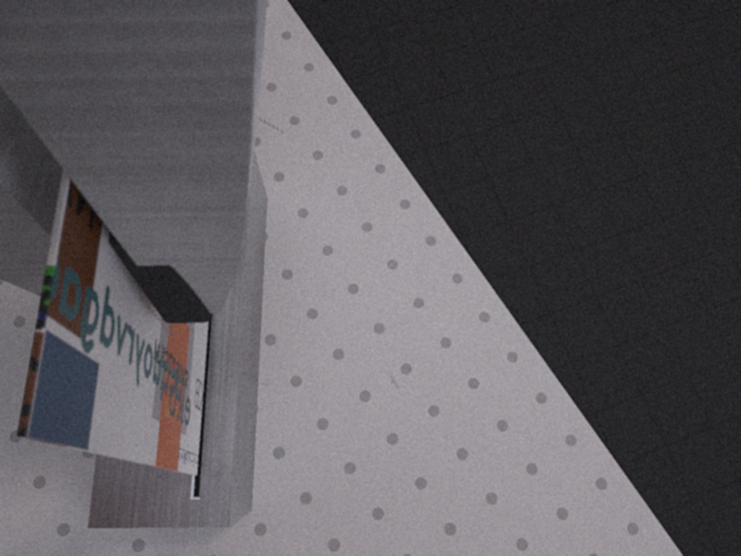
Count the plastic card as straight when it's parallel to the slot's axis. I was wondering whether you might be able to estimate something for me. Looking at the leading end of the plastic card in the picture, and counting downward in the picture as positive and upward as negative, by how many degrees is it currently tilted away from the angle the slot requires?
+5°
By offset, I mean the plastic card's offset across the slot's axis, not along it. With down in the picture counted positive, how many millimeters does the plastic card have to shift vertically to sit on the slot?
5 mm
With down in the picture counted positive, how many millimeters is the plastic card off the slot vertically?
-5 mm
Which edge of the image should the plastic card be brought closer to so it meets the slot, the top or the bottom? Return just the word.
bottom
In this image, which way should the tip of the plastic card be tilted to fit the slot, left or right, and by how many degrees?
Right, 2 degrees
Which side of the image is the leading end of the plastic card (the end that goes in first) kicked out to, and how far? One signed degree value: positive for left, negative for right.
2°
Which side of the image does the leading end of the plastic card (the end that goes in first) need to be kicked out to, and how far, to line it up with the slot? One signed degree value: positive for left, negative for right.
-2°
